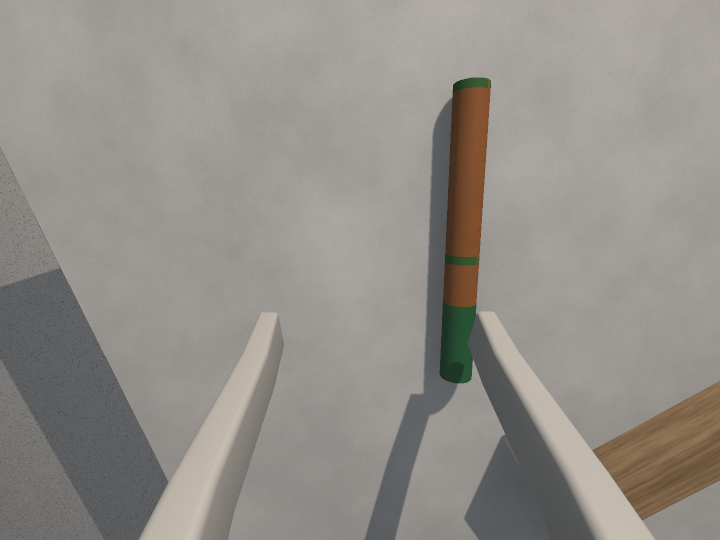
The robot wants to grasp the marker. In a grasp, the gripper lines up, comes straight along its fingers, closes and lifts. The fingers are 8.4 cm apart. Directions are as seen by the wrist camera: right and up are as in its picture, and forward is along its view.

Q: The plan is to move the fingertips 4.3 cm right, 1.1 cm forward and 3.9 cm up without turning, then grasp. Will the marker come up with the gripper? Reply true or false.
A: true

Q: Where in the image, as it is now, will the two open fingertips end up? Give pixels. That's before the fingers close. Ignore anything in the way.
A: (377, 244) and (553, 243)
